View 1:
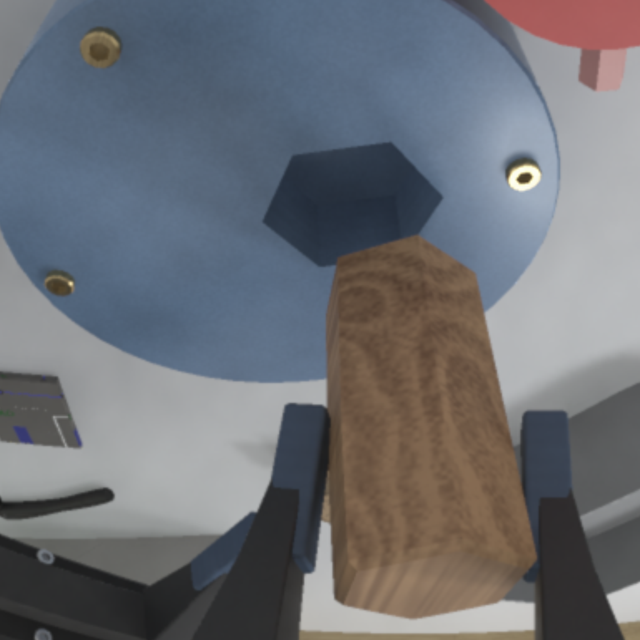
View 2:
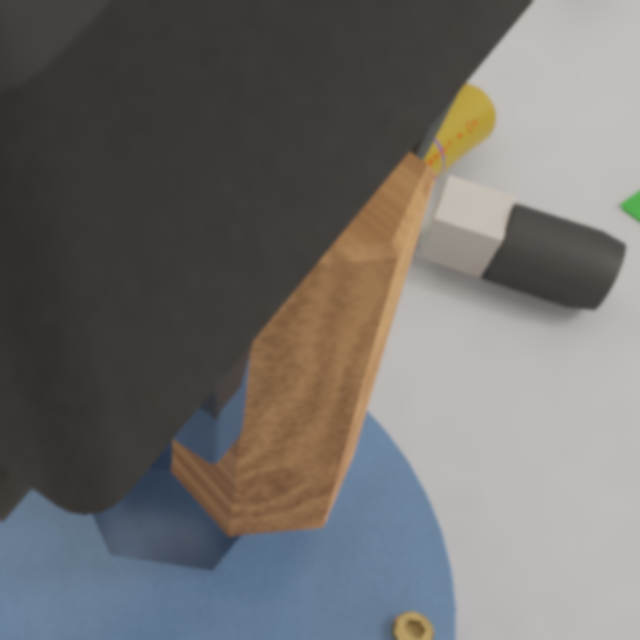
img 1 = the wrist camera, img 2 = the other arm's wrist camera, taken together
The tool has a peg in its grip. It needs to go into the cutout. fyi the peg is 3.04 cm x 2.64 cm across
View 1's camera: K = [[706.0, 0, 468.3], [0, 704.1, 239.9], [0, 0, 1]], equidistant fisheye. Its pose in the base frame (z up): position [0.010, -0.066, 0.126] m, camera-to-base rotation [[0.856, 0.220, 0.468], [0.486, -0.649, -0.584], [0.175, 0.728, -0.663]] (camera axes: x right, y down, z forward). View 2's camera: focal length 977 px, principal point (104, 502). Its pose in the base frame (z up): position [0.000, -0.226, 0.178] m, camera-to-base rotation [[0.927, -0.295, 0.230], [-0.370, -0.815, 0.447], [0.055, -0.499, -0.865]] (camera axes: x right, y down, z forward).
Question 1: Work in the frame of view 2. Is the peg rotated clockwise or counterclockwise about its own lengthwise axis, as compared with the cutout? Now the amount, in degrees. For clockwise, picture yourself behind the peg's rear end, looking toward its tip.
Counterclockwise, 12°
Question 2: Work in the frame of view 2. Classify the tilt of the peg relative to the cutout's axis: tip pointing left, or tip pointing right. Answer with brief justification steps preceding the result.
Tip at (261, 468)
30 mm back along its center line: (280, 350)
If it were straight, that would be at (302, 356)
The difference has a component of 23.1 px left
At about 7.1 px/mm, that's 23.1 / 7.1 = 3.3 mm
Its rear end leans asin(3.3 / 30) = 6° that way, so its tip points right
Final answer: Right
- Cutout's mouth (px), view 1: (352, 209)
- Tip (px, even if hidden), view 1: (399, 289)
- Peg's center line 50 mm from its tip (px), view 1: (425, 525)
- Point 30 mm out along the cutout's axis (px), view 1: (364, 338)
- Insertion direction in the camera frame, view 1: [-0.18, -0.73, 0.66]
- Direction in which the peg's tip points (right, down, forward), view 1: [-0.14, -0.66, 0.74]
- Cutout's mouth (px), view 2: (171, 487)
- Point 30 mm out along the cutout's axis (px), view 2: (193, 385)
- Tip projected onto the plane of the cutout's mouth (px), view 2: (249, 500)
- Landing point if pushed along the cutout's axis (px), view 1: (393, 248)
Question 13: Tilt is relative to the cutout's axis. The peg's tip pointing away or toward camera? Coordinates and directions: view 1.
away
